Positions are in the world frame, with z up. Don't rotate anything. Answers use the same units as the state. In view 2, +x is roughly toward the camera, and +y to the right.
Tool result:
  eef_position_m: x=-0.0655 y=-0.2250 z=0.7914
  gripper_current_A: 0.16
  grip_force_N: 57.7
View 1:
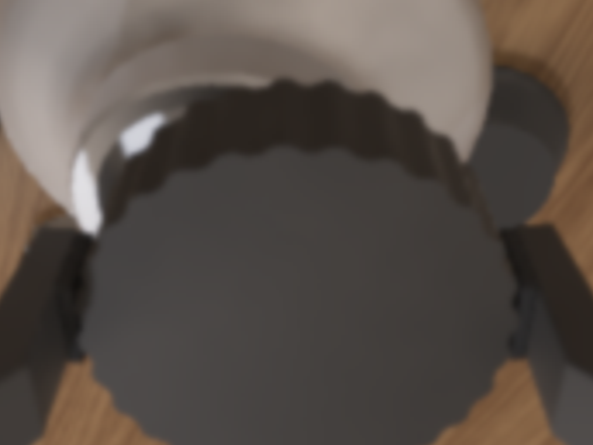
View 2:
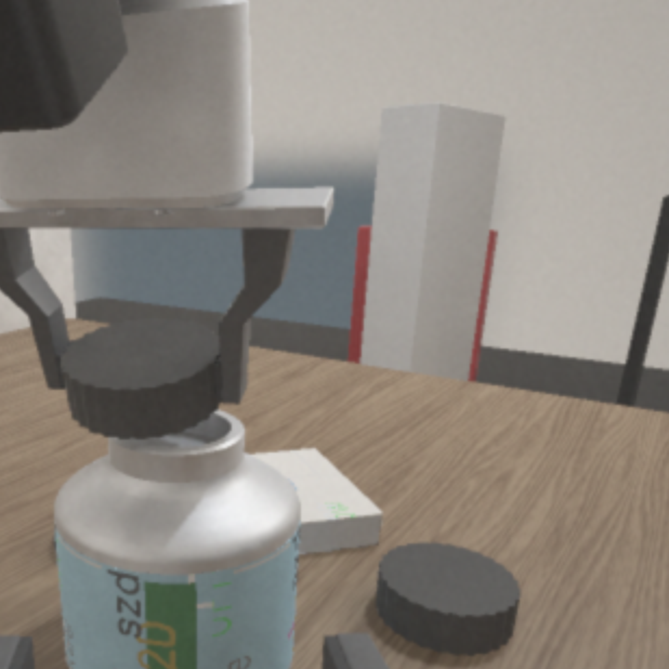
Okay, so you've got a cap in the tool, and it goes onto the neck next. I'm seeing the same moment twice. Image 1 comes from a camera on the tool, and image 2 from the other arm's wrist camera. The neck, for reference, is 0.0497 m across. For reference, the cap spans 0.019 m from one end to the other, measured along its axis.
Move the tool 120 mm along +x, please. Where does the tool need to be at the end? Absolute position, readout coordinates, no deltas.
x=0.0545 y=-0.2250 z=0.7914
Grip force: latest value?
57.7 N
